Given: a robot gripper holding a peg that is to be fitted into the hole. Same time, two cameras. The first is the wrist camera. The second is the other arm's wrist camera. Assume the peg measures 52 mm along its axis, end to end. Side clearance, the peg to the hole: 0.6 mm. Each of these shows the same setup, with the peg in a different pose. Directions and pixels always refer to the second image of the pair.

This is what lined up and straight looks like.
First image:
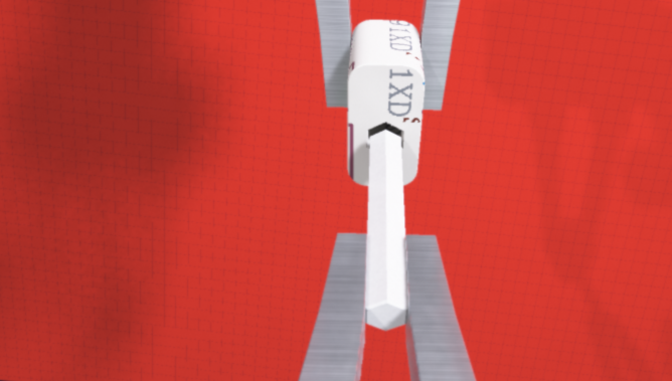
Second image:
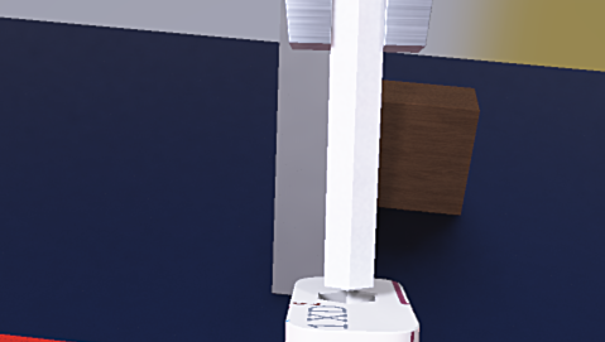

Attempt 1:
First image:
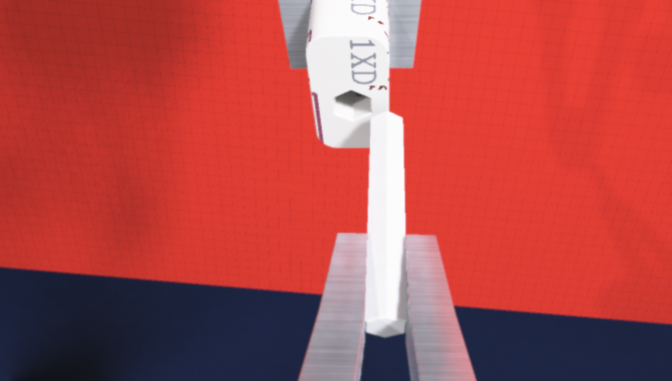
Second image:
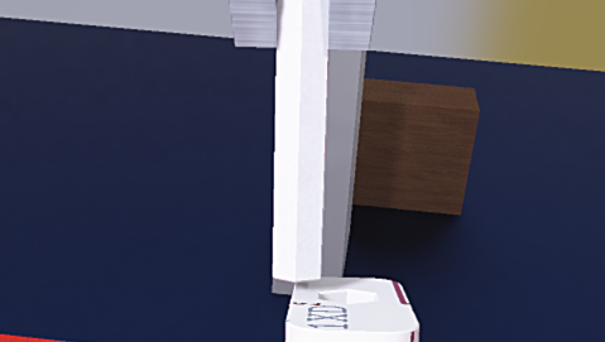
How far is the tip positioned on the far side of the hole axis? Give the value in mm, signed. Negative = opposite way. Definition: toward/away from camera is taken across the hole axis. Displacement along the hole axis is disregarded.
4
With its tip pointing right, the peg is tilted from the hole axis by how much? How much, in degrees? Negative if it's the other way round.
0
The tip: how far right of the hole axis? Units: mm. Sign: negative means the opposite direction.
-8
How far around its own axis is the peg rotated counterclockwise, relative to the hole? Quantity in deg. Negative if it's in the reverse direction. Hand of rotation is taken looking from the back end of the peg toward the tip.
-2
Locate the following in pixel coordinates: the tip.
(297, 276)
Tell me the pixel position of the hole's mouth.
(347, 296)
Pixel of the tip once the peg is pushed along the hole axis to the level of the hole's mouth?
(297, 289)
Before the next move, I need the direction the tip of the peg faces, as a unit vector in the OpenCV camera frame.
[-0.03, 0.96, 0.27]

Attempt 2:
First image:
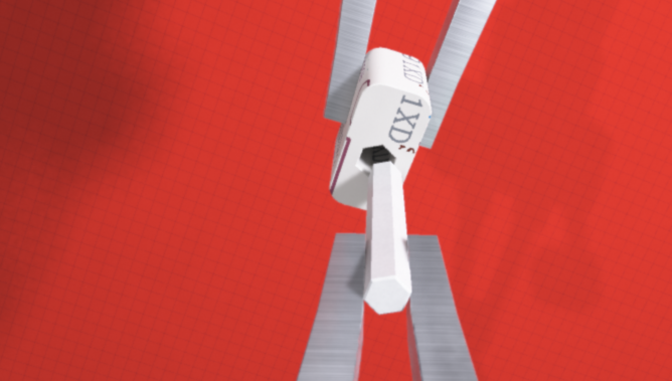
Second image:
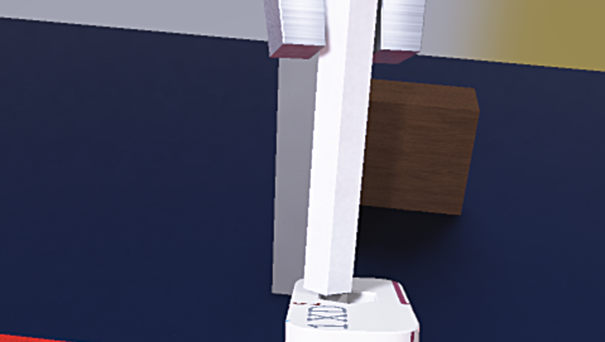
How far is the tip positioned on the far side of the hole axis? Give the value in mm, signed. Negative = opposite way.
3
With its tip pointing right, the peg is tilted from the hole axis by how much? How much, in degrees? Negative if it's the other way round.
-3
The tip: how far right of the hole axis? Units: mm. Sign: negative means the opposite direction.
-3
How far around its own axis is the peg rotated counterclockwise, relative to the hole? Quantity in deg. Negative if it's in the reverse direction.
-2
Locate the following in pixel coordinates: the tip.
(327, 287)
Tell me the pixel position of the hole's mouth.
(347, 296)
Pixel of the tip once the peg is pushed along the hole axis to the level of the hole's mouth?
(327, 291)
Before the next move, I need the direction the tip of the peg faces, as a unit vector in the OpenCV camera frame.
[-0.07, 0.93, 0.36]

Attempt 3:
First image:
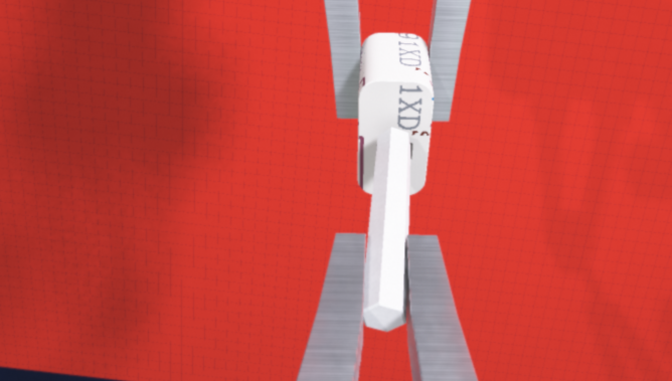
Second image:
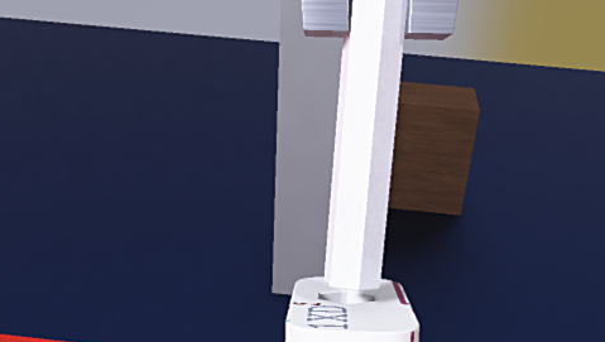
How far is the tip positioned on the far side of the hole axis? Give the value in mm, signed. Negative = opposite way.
-6
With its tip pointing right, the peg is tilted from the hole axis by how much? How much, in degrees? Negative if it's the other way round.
-3
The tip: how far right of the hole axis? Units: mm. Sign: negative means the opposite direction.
0
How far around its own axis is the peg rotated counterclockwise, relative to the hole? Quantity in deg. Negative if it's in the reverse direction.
12
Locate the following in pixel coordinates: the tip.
(351, 285)
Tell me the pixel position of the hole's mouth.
(347, 296)
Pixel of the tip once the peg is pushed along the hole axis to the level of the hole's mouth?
(350, 304)
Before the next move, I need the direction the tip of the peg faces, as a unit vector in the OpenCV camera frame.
[-0.08, 0.97, 0.22]

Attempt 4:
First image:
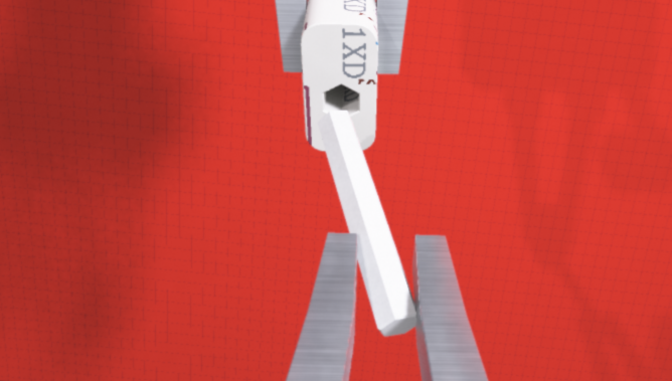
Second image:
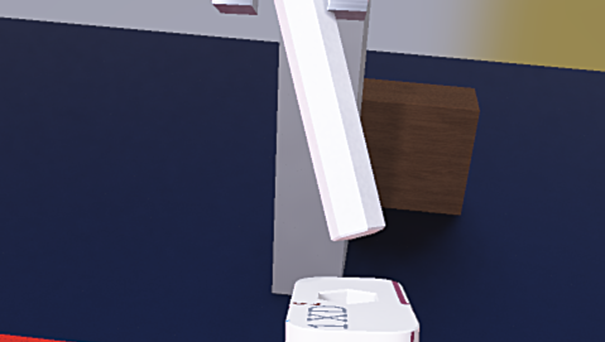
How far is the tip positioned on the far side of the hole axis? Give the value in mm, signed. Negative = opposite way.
-1
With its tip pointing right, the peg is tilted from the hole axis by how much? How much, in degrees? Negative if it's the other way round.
15
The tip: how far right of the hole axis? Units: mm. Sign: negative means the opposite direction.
1
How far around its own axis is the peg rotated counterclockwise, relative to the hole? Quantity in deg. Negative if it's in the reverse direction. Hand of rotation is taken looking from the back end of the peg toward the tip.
19
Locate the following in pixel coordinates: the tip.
(358, 235)
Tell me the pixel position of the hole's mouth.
(347, 296)
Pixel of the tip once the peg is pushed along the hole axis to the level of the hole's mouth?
(356, 297)
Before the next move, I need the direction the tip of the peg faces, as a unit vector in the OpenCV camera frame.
[0.23, 0.97, -0.02]
